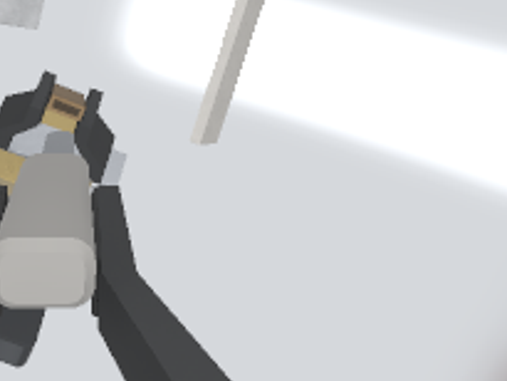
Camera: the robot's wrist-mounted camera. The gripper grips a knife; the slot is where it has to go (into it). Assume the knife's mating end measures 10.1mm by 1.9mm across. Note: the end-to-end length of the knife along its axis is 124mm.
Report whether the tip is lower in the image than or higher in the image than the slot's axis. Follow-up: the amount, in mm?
lower, 5 mm
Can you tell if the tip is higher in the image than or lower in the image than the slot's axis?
lower
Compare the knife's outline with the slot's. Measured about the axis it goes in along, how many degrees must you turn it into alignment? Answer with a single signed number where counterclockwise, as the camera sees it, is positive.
-21 degrees
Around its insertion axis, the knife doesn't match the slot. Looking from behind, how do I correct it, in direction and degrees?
Clockwise by 21°
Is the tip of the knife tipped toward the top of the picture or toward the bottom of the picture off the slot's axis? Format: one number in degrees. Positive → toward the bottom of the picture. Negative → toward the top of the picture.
0
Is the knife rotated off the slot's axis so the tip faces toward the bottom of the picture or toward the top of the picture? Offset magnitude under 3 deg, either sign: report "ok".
ok
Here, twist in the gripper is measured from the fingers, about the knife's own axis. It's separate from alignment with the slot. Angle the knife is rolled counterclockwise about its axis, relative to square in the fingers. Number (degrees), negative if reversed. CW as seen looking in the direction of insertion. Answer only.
0
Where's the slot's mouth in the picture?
(66, 108)
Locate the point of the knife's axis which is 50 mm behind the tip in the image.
(56, 165)
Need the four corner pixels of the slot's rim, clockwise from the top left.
(54, 99), (80, 109), (77, 117), (51, 107)
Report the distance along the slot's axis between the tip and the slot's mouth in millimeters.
Can't tell exactly when looking along the axis: roughly 15 to 40 mm. A side view would help.
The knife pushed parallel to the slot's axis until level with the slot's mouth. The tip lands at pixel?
(62, 120)
